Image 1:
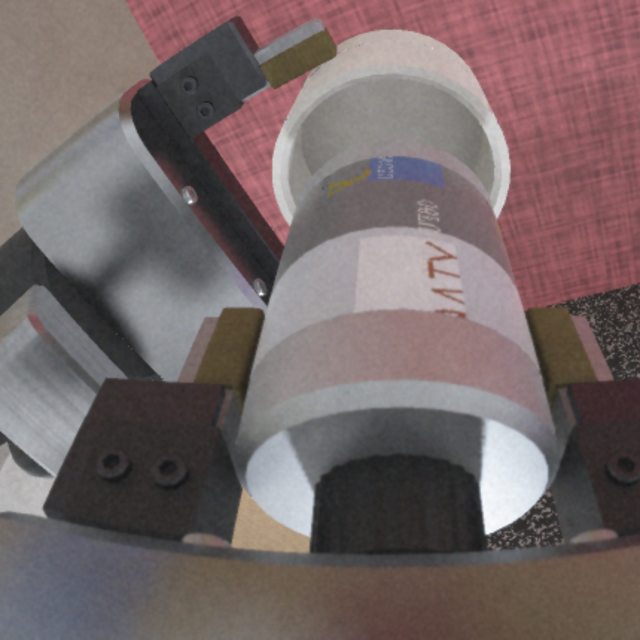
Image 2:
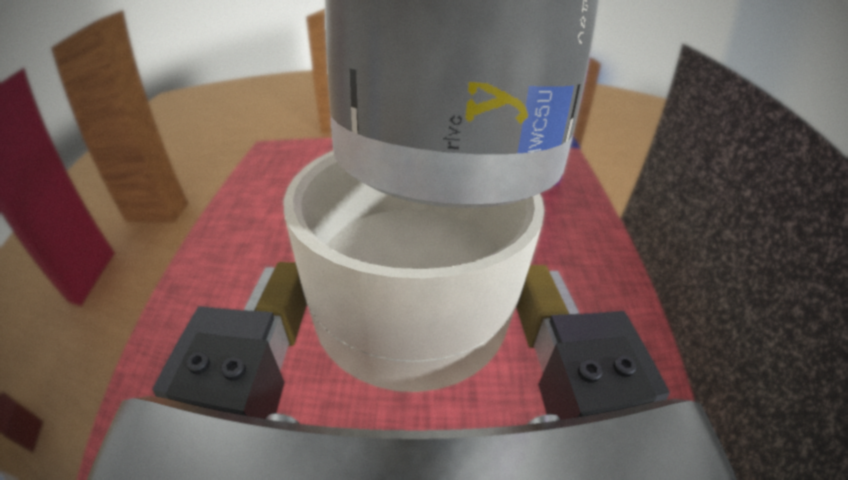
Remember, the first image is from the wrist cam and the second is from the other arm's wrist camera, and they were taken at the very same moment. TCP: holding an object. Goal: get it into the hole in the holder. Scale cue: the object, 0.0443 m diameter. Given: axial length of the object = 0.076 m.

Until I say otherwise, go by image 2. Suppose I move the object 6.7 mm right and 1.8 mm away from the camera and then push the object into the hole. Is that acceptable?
Not yet. That move goes the wrong way. Move the object 6.7 mm left and 1.8 mm away from the camera. Then guide it straight in.
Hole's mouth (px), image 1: (390, 181)
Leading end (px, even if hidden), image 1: (394, 227)
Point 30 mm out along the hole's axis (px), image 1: (390, 258)
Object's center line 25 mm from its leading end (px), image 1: (394, 302)
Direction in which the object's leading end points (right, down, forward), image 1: [-0.03, -0.63, 0.78]
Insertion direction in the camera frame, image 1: [-0.03, -0.63, 0.78]
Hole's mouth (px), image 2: (414, 185)
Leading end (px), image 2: (449, 151)
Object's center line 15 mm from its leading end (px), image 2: (455, 76)
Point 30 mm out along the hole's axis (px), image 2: (419, 41)
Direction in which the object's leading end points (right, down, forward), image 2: [-0.04, 0.78, 0.63]
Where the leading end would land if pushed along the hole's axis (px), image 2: (445, 191)
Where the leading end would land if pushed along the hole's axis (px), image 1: (394, 206)

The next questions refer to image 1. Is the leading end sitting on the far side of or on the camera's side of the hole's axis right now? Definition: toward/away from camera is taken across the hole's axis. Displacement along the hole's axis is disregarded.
Far side

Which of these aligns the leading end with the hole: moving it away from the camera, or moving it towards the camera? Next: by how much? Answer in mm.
6.9 mm towards
